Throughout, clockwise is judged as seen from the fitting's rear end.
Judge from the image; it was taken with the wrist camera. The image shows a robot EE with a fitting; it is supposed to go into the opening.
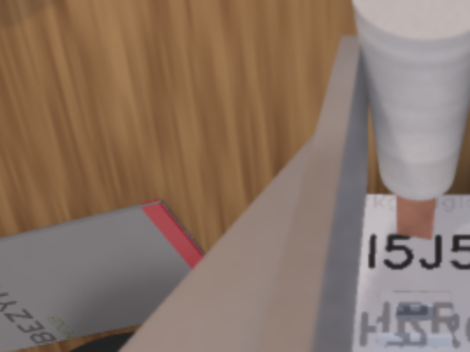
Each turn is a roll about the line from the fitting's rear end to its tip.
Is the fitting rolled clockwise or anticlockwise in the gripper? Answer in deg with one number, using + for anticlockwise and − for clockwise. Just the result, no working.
-11
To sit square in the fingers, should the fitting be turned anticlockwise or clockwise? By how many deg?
anticlockwise, 11°
